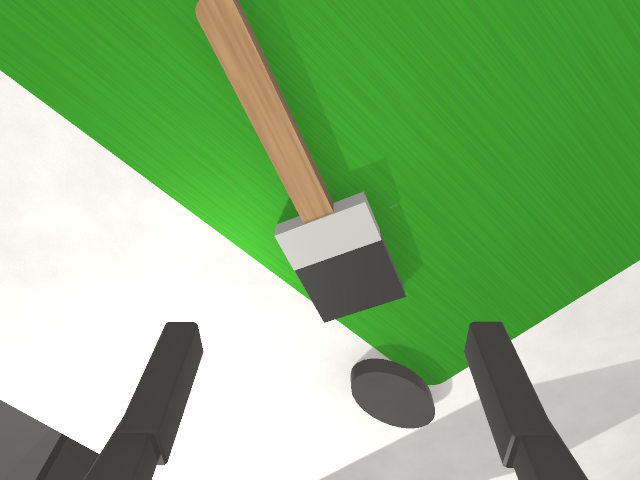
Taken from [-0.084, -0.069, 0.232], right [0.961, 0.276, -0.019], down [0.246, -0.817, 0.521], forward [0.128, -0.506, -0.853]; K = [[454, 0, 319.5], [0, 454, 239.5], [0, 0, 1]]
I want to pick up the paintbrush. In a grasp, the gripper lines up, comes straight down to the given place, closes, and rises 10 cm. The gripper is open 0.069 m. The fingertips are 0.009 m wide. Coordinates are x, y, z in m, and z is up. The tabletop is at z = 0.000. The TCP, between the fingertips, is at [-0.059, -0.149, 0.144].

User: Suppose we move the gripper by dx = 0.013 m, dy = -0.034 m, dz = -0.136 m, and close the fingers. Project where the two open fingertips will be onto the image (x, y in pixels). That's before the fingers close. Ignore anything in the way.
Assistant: [274, 214] and [398, 213]

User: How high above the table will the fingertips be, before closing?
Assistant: 0.009 m

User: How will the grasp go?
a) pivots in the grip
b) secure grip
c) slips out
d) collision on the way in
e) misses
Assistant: b

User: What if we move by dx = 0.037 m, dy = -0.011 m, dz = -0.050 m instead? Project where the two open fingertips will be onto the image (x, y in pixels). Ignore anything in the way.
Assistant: [325, 285] and [508, 285]

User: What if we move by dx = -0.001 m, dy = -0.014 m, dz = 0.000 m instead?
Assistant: [189, 372] and [439, 373]

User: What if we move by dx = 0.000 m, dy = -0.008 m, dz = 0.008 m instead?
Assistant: [189, 381] and [460, 382]

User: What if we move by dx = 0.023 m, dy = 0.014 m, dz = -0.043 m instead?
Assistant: [307, 232] and [517, 231]

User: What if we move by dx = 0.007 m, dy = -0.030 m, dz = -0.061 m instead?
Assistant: [243, 288] and [411, 288]

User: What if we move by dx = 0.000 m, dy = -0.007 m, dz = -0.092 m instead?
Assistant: [249, 202] and [406, 201]

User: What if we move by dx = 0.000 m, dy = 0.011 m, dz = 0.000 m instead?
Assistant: [207, 306] and [485, 305]

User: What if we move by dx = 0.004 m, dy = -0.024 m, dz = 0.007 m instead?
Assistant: [196, 420] and [446, 421]
